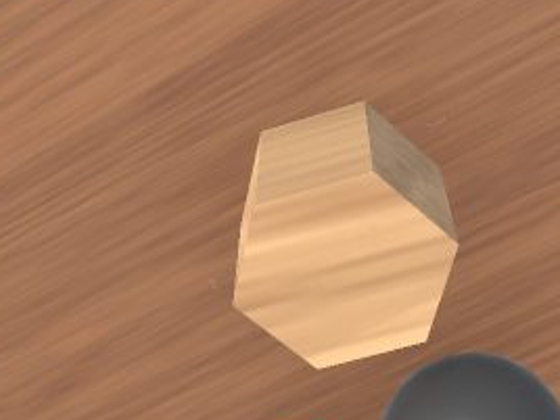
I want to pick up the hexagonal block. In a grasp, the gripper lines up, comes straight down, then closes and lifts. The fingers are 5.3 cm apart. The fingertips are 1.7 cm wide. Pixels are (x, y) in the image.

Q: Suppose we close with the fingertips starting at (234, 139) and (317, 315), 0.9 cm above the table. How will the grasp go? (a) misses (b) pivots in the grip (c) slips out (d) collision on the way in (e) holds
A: e
